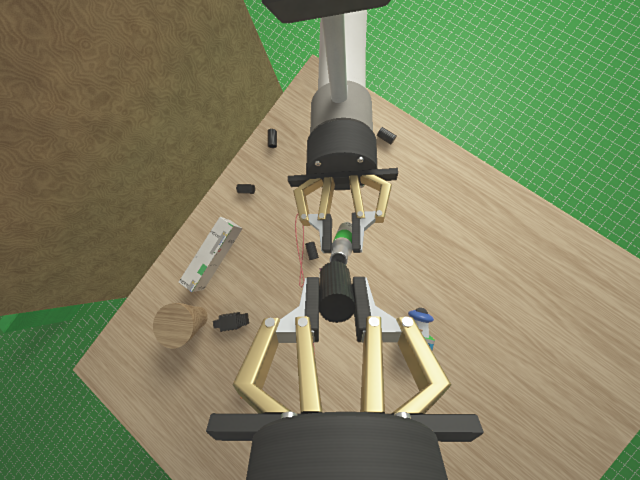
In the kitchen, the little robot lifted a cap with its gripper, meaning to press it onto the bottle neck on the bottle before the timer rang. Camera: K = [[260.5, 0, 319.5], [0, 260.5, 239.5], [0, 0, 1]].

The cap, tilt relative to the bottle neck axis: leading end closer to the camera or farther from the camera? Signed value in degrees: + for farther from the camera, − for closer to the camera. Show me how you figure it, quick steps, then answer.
If it were straight, the cap would be seen about 23° from end-on
It's seen about 32° from end-on
Its back end leans 32 - 23 = 9° farther from the camera, so its leading end points closer to the camera
So: -9
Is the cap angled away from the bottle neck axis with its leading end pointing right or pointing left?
left
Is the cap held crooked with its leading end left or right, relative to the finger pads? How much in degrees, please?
0°
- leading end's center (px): [334, 274]
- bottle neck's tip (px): [338, 260]
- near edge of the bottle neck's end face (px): [340, 252]
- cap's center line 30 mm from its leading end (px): [336, 306]
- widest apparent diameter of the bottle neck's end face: 18 px
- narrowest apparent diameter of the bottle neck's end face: 17 px
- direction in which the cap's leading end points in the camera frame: [0.01, -0.42, 0.91]
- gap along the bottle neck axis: 25.2 mm
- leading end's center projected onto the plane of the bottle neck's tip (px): [338, 260]
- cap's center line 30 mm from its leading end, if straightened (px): [328, 297]
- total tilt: 13°
